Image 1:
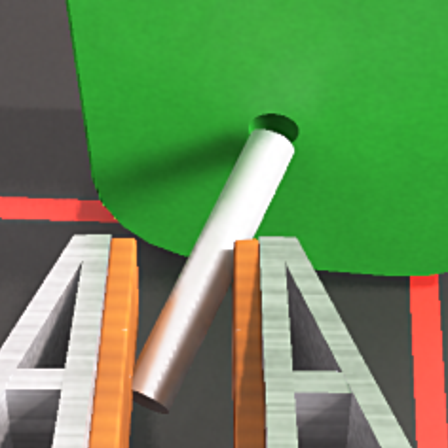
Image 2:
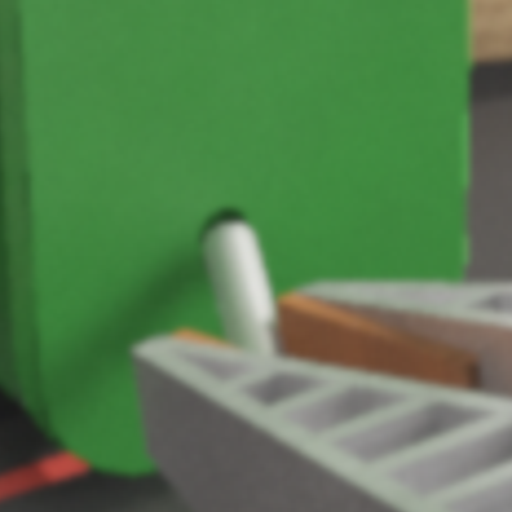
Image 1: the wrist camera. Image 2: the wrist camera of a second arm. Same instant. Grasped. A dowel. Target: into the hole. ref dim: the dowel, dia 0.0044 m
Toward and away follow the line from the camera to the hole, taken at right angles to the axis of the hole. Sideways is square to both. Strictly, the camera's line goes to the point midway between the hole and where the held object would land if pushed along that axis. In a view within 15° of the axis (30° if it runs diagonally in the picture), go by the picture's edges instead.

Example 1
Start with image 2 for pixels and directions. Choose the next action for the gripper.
Tilt the dowel's rear end 22° toward the top of the picture and 3° to the far side, pivoting on its leading end. Then slide it straight in.
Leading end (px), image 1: [272, 142]
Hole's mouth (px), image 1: [273, 130]
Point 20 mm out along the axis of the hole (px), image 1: [253, 312]
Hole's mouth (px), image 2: [223, 232]
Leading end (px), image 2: [228, 243]
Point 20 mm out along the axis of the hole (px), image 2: [342, 333]
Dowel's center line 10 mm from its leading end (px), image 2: [249, 320]
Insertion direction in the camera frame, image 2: [-0.50, -0.42, 0.76]
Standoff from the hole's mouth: 1.0 mm
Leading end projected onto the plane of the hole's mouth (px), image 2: [222, 239]
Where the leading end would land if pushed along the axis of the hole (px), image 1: [273, 135]
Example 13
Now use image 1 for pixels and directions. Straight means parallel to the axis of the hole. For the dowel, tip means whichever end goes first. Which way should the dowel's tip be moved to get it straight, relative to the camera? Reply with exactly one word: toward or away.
away
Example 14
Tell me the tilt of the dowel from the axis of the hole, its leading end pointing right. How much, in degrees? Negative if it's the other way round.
18
